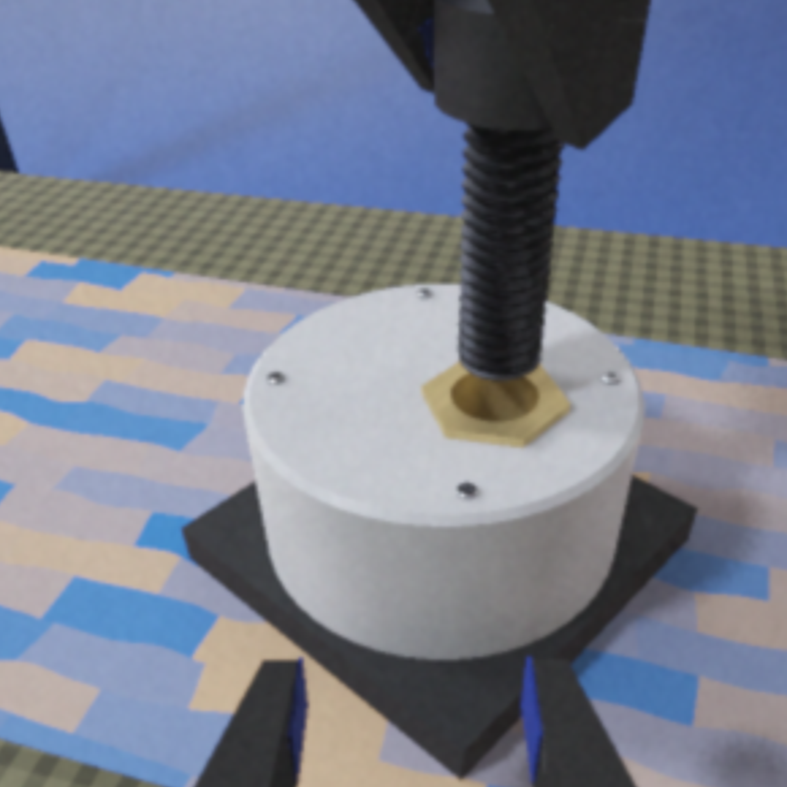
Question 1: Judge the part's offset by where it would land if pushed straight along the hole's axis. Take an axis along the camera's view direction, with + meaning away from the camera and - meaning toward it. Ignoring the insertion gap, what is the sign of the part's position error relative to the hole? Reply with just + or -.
+

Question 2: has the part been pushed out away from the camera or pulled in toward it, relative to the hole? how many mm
pushed out away from the camera, 5 mm

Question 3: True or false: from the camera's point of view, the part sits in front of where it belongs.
False
